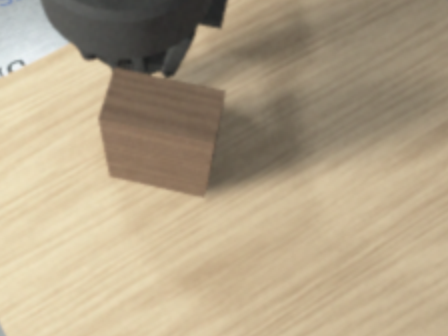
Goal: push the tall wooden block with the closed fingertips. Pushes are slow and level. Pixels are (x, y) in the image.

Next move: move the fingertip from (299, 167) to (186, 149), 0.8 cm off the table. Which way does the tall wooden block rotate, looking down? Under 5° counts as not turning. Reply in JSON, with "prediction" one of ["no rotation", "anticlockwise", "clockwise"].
{"prediction": "anticlockwise"}

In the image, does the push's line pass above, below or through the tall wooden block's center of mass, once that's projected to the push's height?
Above it

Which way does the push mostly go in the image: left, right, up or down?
left
